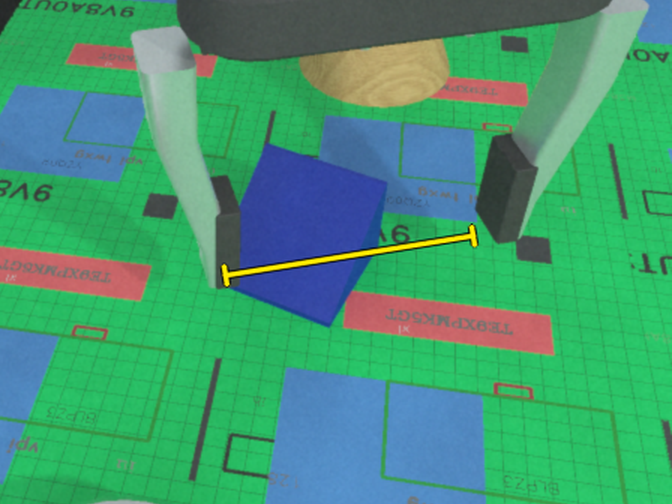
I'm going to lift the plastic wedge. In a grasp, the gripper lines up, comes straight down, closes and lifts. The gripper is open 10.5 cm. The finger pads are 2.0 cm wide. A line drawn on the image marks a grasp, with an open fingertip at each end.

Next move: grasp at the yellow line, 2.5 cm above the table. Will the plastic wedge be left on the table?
Yes.
